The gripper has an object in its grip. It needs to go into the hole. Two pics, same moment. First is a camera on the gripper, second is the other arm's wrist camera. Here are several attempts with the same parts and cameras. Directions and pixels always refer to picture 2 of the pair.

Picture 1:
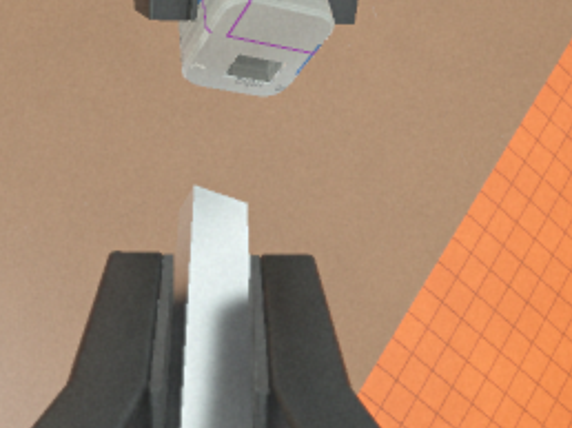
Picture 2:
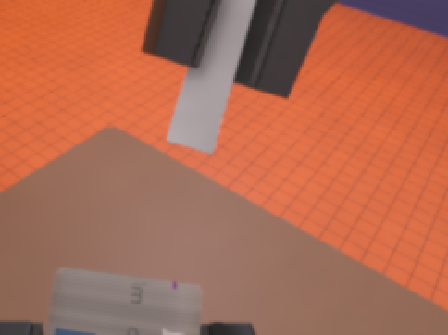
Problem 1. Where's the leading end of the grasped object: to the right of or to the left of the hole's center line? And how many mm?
Right, 11.4 mm
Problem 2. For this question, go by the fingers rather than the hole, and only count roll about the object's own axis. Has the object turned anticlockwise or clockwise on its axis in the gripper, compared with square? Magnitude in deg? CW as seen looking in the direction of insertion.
Clockwise, 24°
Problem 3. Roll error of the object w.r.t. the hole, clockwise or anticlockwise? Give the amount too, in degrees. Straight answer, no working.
Clockwise, 2°
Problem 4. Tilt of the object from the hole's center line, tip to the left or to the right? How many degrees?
Left, 11°
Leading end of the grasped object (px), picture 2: [189, 148]
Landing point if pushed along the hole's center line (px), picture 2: [179, 282]

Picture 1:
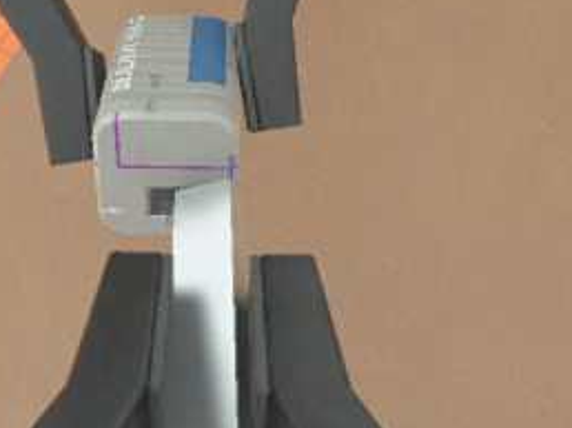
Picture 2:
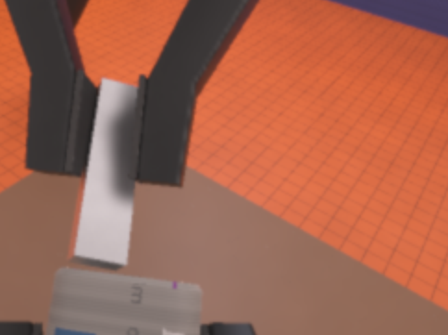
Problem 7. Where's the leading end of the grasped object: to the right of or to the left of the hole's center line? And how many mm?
Left, 6.6 mm
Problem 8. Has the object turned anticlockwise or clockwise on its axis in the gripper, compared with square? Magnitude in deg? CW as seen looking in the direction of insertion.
Anticlockwise, 23°
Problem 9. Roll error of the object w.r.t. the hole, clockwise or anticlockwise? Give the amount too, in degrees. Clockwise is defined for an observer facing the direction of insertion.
Anticlockwise, 23°
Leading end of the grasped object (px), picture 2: [96, 263]
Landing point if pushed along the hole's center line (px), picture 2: [95, 271]
